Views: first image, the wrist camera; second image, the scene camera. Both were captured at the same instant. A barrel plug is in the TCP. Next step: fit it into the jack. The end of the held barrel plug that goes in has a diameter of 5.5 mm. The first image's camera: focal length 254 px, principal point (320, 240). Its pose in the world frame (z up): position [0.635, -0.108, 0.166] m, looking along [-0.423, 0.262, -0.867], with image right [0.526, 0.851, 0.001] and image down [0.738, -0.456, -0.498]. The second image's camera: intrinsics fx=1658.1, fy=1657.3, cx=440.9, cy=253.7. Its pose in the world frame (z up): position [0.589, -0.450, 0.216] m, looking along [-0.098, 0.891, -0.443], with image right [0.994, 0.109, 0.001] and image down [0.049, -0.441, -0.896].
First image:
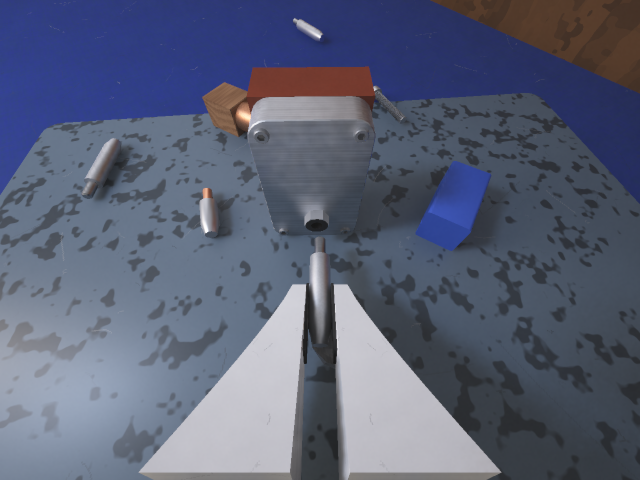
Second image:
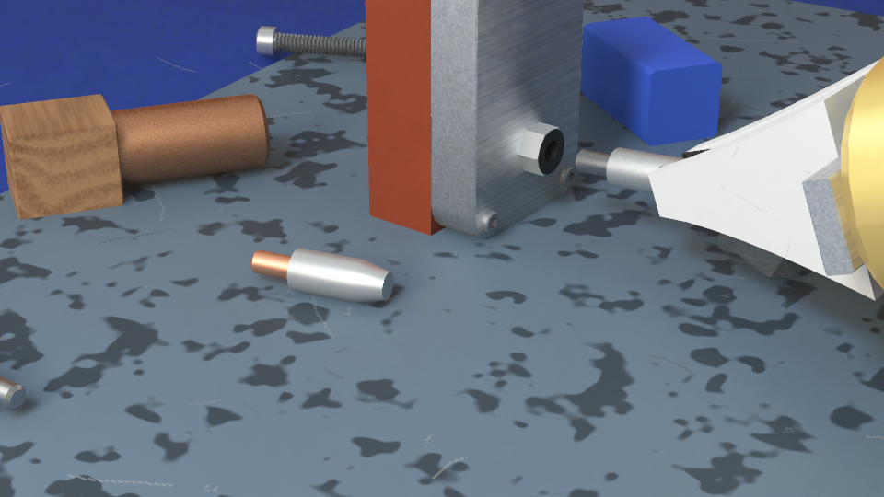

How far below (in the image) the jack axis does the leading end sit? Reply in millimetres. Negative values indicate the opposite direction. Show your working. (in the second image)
Leading end at (578, 160), jack at (551, 151)
Gap along the axis ≈ 7.1 mm
Pushed straight in, it lands at (554, 153)
Its miss has a component of 0.6 px toward the bottom of the picture
Scale that way ≈ 4.07 px/mm
Offset = 0.6 / 4.07 = 0.1 mm
Answer: 0.1
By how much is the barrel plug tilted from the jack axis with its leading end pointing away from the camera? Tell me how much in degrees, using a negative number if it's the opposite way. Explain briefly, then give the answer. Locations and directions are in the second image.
Leading end at (578, 160)
10 mm back along its center line: (613, 166)
If it were straight, that would be at (613, 170)
The difference has a component of 1.2 px nearer to the camera
At about 1.94 px/mm, that's 1.2 / 1.94 = 0.6 mm
Its back end leans asin(0.6 / 10) = 3° that way, so its leading end points further from the camera
Answer: 3
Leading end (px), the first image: (319, 238)
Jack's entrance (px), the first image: (316, 225)
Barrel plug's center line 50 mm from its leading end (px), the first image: (319, 344)
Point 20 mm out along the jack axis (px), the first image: (317, 261)
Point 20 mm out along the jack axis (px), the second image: (621, 171)
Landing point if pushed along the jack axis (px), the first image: (319, 226)
